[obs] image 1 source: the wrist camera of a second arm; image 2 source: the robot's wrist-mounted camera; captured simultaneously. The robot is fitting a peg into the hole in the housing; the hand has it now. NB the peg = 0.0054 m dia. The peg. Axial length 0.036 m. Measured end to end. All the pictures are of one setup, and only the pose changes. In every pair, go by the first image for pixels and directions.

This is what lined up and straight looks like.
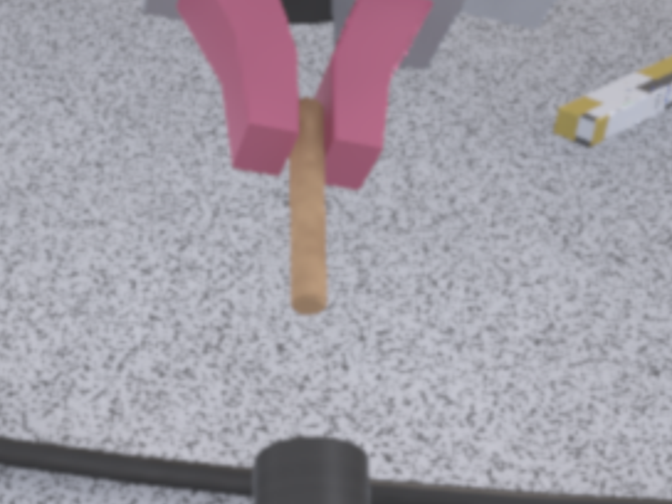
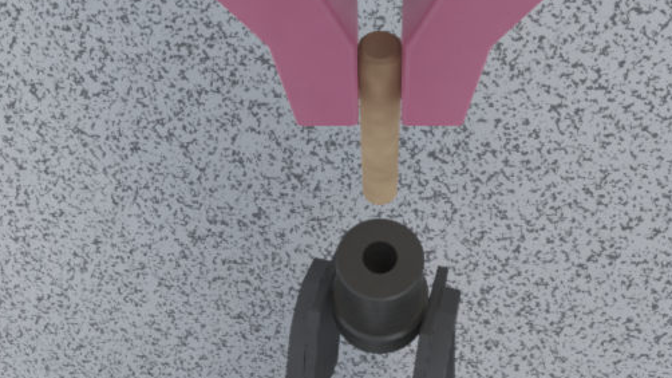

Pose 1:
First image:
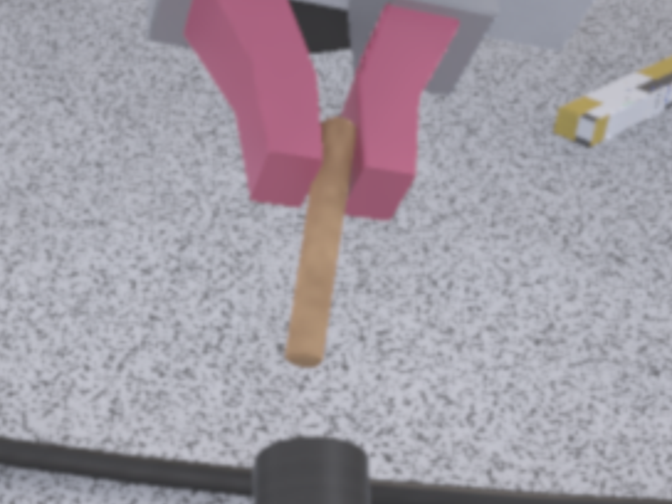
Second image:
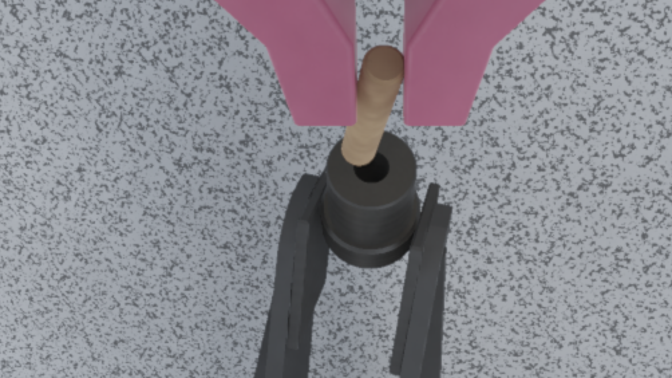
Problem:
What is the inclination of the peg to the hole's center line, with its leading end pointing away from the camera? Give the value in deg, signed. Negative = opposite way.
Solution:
10
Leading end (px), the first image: (303,363)

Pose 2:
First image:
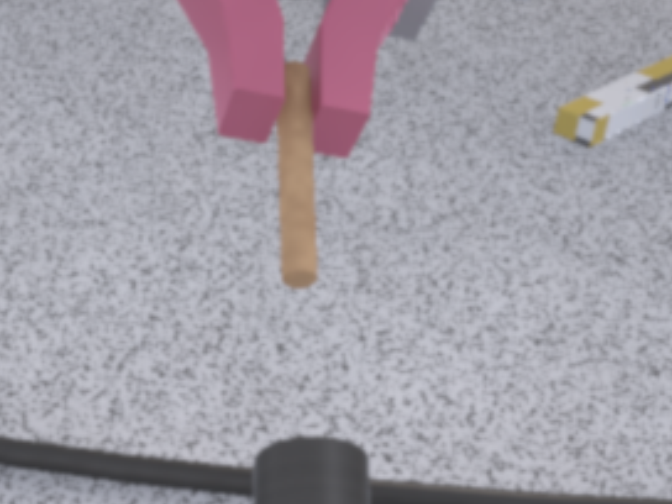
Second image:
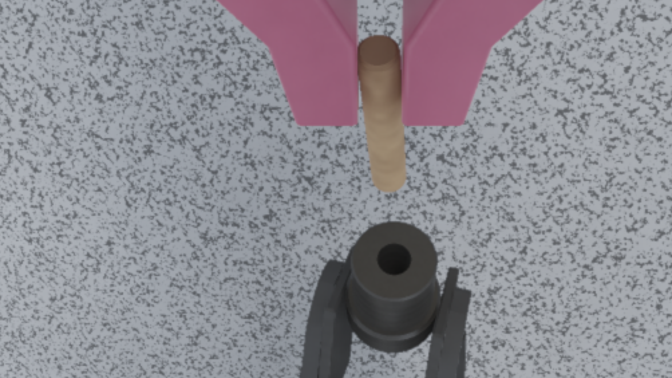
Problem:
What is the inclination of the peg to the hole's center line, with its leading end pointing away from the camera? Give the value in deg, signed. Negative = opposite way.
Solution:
6
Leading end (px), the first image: (299,282)

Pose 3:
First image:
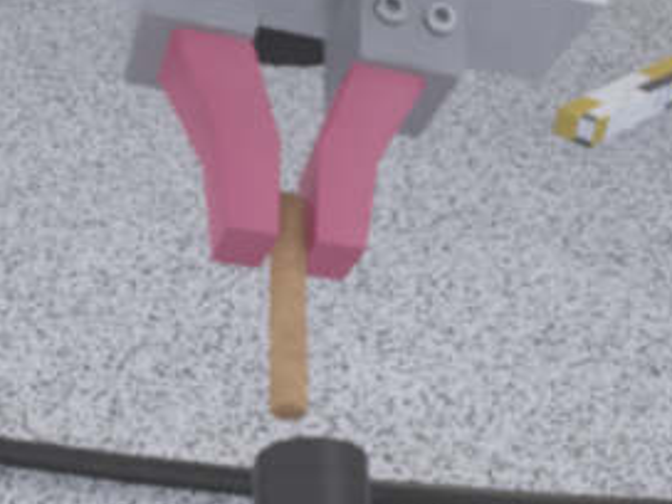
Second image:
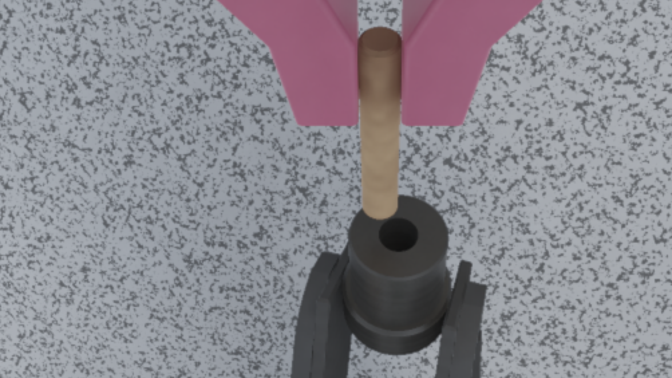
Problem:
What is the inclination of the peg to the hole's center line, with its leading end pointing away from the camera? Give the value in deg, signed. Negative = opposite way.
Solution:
0
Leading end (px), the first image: (288,415)
